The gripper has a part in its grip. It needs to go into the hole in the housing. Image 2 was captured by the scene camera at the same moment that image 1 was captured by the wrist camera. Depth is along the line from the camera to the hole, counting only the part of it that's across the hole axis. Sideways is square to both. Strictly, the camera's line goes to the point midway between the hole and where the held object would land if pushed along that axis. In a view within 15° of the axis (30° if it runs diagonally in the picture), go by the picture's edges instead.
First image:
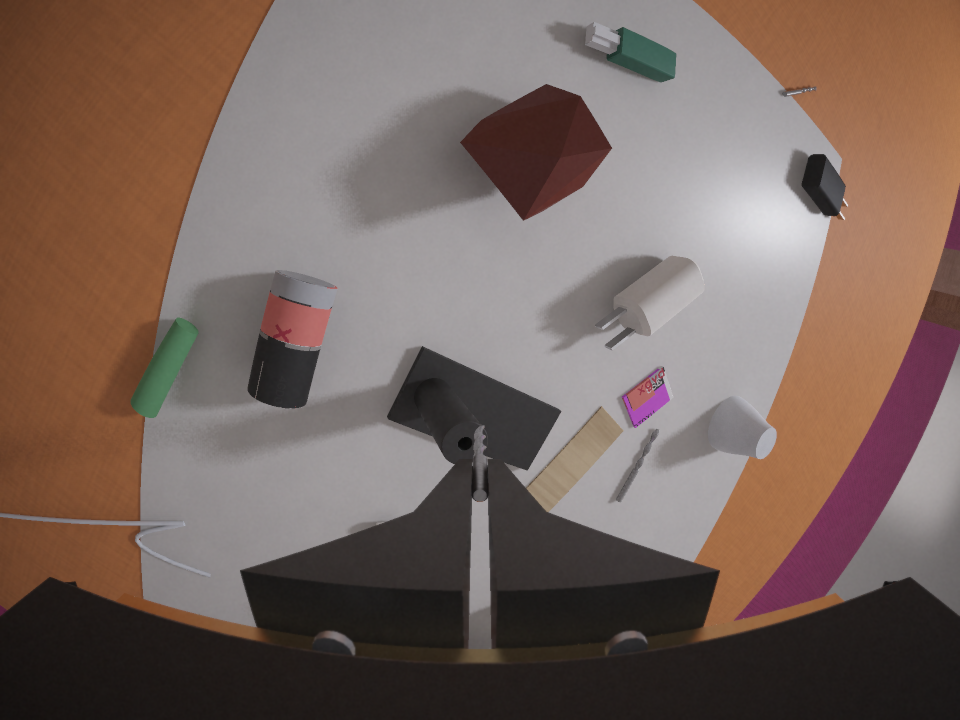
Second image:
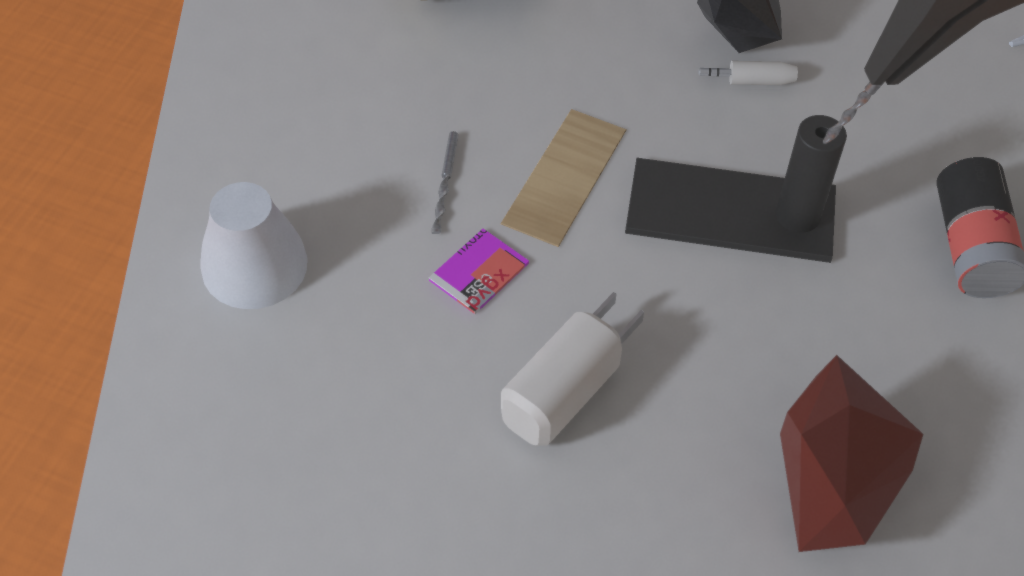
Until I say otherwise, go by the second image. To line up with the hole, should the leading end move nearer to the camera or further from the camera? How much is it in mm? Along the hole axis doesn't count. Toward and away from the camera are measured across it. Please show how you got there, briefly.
The second image: leading end at (825,140), hole at (822,132)
The first image: leading end at (480,429), hole at (465,443)
Let g be the gap along the axis, d the offset away from the second image's camera, and s the offset to the right in the second image
s ≈ 1.9 mm
In the second image it looks -2.5 mm out along the axis: 0.68 g + 0.74 d = -2.5
In the first image it looks 7.1 mm across the axis (right is positive): -0.93 d - 0.36 s = 7.1
Solving: g = 5.4 mm, d = -8.4 mm
=> further, 8.4 mm
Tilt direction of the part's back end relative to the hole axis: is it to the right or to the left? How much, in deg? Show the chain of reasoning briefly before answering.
Leading end at (825,140)
30 mm back along its center line: (871,88)
If it were straight, that would be at (842,83)
The difference has a component of 28.9 px to the right
At about 2.95 px/mm, that's 28.9 / 2.95 = 9.8 mm
Its back end leans asin(9.8 / 30) = 19° that way, so its leading end points to the left
=> right, 19 degrees
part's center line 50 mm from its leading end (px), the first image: (480,492)
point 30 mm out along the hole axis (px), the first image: (493,485)
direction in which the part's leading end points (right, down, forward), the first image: [0.00, -0.16, 0.99]
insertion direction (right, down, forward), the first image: [-0.32, -0.27, 0.91]
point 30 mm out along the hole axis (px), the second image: (839,76)
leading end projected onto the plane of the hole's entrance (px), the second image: (822,150)
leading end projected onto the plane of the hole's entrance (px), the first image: (475,423)
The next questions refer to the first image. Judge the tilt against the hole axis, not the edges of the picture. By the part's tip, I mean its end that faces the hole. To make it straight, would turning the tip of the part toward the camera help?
Yes
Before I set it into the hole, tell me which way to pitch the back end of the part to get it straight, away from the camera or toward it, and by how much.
Away from the camera by 16°
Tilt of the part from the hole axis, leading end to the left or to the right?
right
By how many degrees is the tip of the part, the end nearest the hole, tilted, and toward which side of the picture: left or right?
12° to the right
